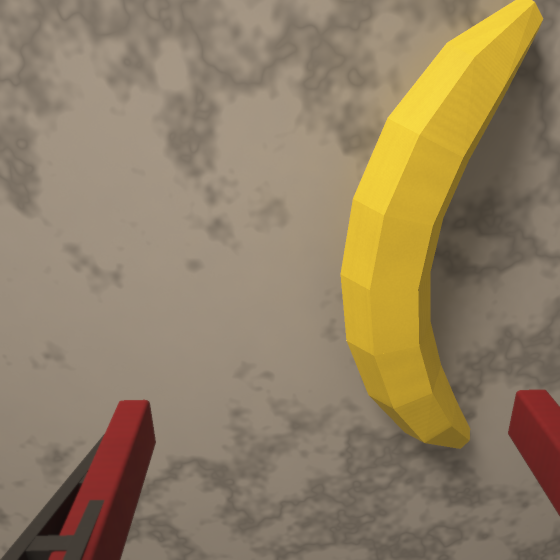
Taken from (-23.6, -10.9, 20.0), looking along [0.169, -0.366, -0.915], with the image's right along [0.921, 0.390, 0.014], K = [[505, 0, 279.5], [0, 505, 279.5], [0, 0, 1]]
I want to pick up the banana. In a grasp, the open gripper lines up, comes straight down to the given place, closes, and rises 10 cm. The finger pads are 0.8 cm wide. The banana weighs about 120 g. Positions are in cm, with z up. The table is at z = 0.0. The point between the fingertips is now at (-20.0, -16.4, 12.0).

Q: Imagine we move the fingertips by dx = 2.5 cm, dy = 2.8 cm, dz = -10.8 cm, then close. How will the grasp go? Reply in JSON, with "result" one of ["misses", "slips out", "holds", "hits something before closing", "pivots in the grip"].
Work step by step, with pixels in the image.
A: Open fingertips: (300, 198) and (484, 194)
Their height above the table: 1.2 cm
Way in: clear.
The fingers overlap it by 1.9 cm from their tips.
Width at the pads: 3.8 cm
Once gripped, the pads press on it about 10° from head-on.
Weight: about 120 g
Center of mass: (412, 271), 3.1 cm horizontally from the middle of where it's gripped
The pads can hold that.
Answer: {"result": "holds"}
